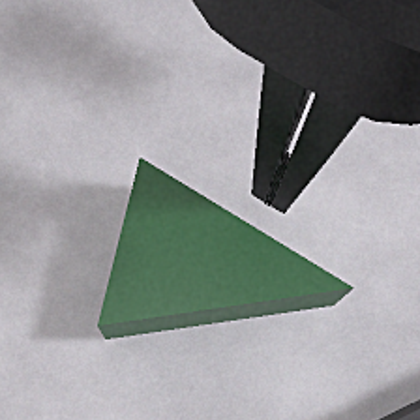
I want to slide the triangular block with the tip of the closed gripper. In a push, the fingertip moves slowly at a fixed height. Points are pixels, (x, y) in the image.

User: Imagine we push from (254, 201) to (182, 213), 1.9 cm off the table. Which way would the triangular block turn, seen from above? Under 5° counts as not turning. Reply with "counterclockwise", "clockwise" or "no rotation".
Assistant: counterclockwise
